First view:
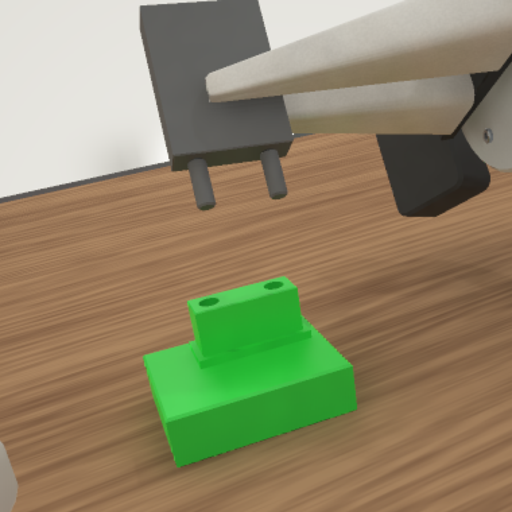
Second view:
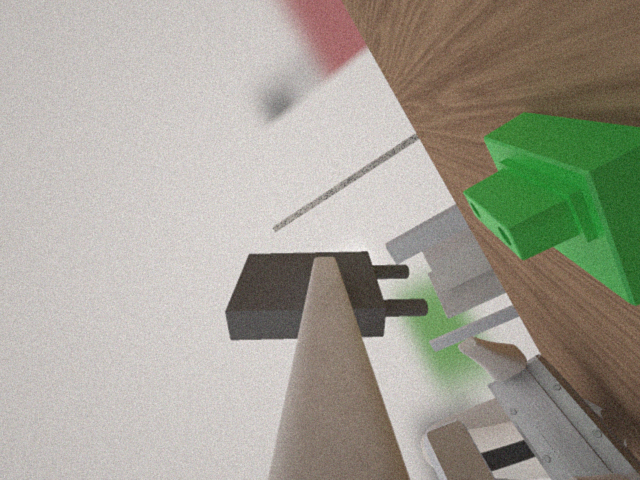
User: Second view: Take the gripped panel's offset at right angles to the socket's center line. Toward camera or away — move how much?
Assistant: 1.3 mm toward the camera.
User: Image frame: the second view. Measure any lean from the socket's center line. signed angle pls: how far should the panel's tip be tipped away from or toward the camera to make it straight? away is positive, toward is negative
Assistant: -24.0°
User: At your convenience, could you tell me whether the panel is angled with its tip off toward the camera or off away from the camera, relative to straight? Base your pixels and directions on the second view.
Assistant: Away
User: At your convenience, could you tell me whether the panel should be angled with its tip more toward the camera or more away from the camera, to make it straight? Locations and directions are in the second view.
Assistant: Toward
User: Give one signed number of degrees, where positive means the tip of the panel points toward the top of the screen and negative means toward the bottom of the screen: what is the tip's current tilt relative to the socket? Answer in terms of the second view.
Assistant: -25.0
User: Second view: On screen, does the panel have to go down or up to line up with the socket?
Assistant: Up
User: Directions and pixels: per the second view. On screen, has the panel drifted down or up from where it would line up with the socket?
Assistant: Down
